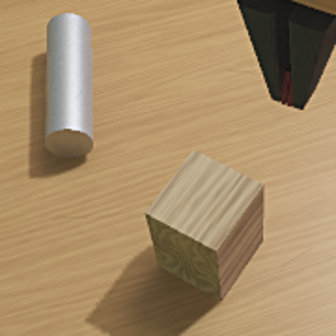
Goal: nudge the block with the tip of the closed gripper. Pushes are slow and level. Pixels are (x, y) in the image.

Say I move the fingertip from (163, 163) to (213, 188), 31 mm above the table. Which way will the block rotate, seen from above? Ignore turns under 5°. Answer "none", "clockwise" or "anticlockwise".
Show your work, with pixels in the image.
In the image, it goes mostly right.
The center of mass is at (208, 227). Projected to the push's height, it's at (207, 221).
The push's line passes above the center of mass.
Pushing right, above the center of mass, turns it clockwise.
Answer: clockwise
